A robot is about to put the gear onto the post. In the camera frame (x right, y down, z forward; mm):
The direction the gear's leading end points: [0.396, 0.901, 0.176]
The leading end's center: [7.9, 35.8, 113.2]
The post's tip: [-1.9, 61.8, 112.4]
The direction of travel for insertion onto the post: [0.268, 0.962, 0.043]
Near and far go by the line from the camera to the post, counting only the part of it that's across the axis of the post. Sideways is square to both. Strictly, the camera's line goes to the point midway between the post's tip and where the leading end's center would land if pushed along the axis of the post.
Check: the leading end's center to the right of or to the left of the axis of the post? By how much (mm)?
Right, 17 mm

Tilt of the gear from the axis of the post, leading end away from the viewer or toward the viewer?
Away

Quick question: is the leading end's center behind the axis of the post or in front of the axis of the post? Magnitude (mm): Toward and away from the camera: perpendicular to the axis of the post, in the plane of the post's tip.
0 mm

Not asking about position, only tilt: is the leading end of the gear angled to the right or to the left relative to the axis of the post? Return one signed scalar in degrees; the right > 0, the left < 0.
9
